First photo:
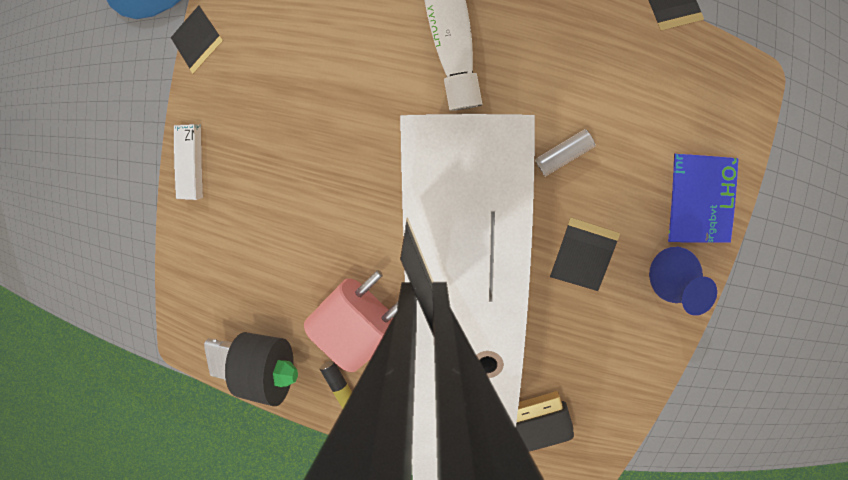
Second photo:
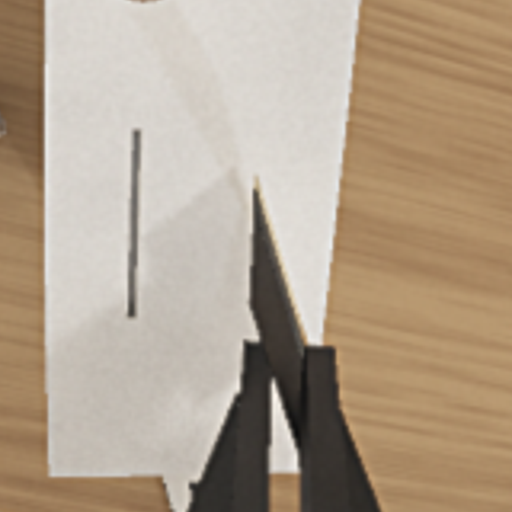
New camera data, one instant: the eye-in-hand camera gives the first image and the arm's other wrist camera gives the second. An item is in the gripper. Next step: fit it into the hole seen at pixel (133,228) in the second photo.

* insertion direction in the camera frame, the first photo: [0.16, -0.26, 0.95]
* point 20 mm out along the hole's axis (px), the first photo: (491, 281)
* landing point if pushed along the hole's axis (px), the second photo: (275, 235)

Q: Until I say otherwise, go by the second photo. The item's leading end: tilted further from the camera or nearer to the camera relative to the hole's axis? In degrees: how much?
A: further, 5°
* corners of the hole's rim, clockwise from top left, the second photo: (132, 131), (141, 131), (135, 317), (127, 317)
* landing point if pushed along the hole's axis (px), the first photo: (429, 253)
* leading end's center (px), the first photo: (425, 261)
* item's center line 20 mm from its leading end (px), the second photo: (285, 351)
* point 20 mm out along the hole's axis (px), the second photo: (142, 311)
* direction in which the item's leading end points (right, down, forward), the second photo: [-0.01, -0.41, 0.91]

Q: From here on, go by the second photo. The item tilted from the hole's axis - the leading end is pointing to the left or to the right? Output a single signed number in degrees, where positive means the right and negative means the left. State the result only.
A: 8

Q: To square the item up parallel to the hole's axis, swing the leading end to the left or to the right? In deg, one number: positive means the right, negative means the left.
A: -8
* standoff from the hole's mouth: 0.90 cm
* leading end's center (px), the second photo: (285, 270)
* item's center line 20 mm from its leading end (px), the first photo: (424, 291)

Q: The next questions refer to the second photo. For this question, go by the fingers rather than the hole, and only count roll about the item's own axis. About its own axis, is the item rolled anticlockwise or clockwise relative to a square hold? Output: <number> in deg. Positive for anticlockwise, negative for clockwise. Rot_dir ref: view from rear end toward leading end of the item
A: 20

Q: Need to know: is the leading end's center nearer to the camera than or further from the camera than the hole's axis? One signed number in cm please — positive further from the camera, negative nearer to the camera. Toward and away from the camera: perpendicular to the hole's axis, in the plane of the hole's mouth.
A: 0.51

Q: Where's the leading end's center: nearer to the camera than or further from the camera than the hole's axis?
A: further

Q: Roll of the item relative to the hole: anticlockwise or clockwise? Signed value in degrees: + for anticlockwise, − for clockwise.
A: 19

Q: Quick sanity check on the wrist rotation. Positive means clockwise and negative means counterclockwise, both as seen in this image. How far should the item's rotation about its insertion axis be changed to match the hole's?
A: 19°
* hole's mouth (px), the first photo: (492, 258)
